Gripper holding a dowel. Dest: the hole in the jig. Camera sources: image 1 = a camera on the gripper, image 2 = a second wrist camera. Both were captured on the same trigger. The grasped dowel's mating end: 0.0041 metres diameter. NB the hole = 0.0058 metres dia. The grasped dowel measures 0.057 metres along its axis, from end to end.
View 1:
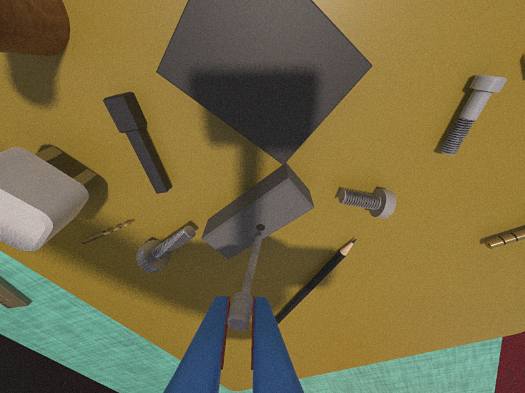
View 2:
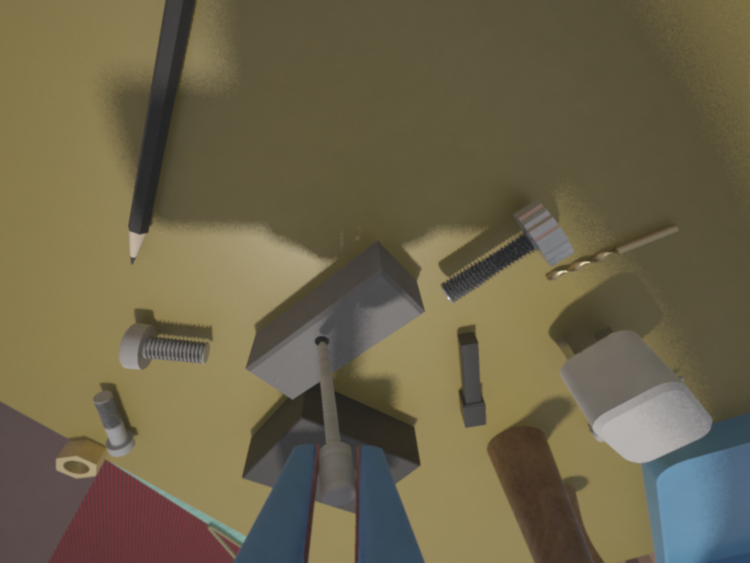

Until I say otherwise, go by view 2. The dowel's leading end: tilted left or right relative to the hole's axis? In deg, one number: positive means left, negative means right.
8

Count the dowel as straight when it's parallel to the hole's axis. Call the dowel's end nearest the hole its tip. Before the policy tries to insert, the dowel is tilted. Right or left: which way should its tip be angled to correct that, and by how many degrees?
Right, 8 degrees

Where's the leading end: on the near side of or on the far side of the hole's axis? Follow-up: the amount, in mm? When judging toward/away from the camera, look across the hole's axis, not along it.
near side, 3.3 mm
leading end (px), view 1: (259, 236)
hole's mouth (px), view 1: (260, 227)
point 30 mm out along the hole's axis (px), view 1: (258, 264)
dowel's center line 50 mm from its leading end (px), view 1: (241, 309)
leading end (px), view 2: (322, 343)
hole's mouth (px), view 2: (321, 341)
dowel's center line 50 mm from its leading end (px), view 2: (336, 470)
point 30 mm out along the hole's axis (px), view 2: (316, 404)
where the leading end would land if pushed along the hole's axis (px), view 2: (322, 335)
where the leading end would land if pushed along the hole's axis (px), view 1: (259, 231)

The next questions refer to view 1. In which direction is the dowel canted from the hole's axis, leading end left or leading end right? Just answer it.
right

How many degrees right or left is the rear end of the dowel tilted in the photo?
8° left.
